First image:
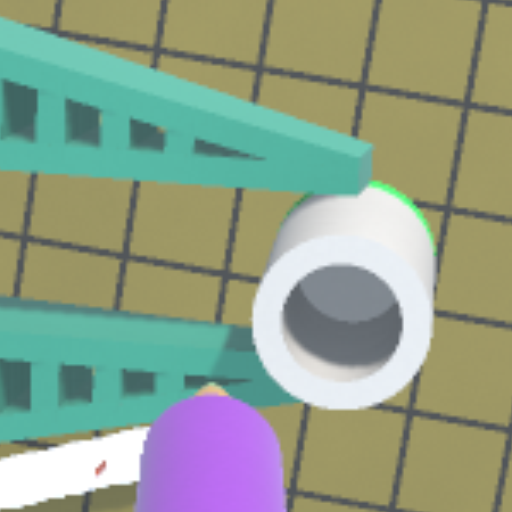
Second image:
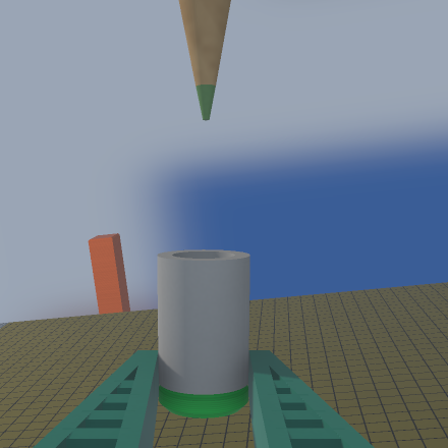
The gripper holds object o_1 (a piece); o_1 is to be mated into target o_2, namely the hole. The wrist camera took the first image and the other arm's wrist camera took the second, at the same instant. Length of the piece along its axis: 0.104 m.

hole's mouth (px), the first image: [341, 323]
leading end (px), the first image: [211, 387]
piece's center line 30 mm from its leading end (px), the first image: [210, 490]
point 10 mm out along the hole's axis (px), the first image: [336, 349]
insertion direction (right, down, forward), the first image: [0.07, -0.31, 0.95]
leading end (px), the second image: [206, 119]
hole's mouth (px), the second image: [203, 254]
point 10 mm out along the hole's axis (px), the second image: [203, 203]
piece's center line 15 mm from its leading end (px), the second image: [205, 31]
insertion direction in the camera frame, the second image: [0.00, 0.98, 0.19]
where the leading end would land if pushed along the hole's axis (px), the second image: [206, 261]
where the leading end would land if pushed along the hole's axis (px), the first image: [236, 320]
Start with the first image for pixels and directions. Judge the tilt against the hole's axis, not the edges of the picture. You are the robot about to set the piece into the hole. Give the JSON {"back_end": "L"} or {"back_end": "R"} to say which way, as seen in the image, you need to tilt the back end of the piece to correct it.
{"back_end": "L"}
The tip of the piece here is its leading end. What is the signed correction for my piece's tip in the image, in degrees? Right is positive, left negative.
6°
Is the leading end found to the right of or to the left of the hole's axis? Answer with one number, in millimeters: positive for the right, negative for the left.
-11
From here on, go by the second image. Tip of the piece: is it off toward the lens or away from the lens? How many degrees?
Toward the lens, 6°
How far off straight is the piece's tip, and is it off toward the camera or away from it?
6°, toward the camera
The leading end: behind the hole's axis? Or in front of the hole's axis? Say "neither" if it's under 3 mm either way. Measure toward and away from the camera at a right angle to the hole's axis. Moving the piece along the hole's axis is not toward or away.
in front
